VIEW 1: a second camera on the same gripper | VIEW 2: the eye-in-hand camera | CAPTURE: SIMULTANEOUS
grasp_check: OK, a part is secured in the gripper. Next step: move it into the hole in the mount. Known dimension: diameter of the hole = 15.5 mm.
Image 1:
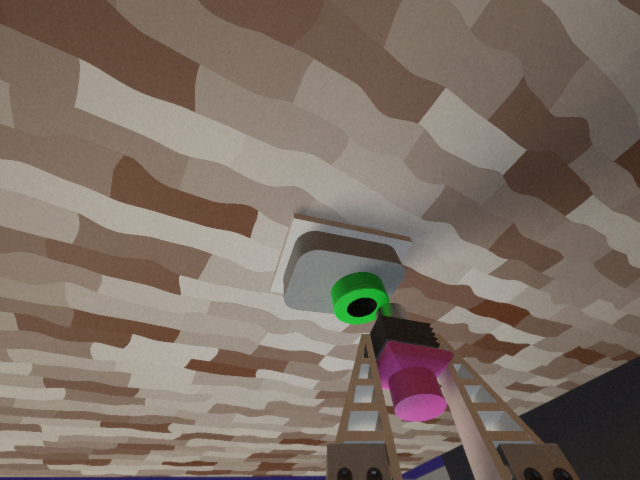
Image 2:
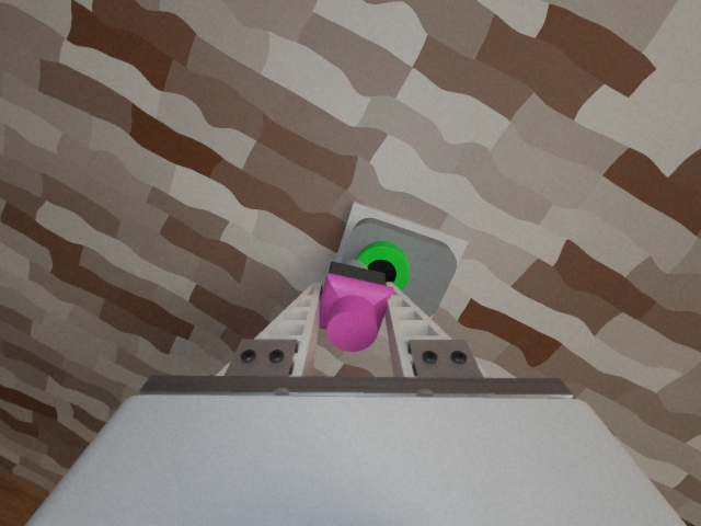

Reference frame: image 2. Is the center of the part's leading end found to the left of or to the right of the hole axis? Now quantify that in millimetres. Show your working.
Tip at (353, 272), hole at (380, 273)
Gap along the axis ≈ 4.0 mm
Pushed straight in, it lands at (354, 270)
Its miss has a component of 26.8 px left
Scale that way ≈ 1.98 px/mm
Offset = 26.8 / 1.98 = 13.5 mm
Answer: Left, 13.5 mm

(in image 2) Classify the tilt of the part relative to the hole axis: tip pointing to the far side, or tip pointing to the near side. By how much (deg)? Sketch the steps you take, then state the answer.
If it were straight, the part would be seen about 22° from end-on
It's seen about 28° from end-on
Its rear end leans 28 - 22 = 6° to the far side, so its tip points to the near side
Answer: Near side, 6 degrees

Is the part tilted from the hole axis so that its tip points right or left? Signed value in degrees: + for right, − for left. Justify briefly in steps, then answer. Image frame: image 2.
Tip at (353, 272)
30 mm back along its center line: (352, 307)
If it were straight, that would be at (344, 299)
The difference has a component of 9.0 px right
At about 2.46 px/mm, that's 9.0 / 2.46 = 3.7 mm
Its rear end leans asin(3.7 / 30) = 7° that way, so its tip points left
Answer: -7
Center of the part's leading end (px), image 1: (390, 313)
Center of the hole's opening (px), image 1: (362, 307)
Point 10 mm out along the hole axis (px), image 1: (367, 324)
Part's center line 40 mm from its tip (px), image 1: (415, 392)
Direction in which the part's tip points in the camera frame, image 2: [0.03, -0.44, 0.90]
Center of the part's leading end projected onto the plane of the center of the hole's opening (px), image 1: (387, 307)

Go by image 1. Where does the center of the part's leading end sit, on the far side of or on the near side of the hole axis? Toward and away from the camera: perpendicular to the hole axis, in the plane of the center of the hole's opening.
Far side

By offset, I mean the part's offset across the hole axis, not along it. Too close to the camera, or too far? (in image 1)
Too far.
